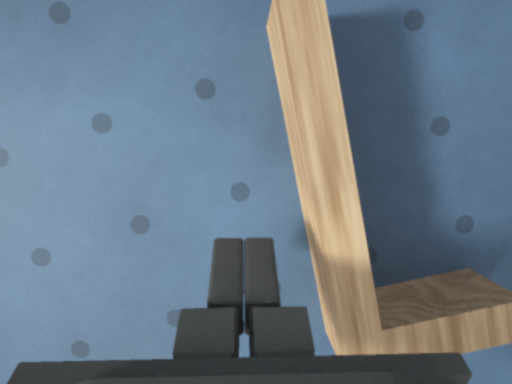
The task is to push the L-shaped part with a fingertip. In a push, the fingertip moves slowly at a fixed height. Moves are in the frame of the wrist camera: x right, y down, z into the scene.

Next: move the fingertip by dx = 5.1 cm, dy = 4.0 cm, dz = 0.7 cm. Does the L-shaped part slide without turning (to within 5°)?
No

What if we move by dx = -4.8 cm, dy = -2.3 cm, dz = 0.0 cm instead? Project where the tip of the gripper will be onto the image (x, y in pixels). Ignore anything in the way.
(104, 186)
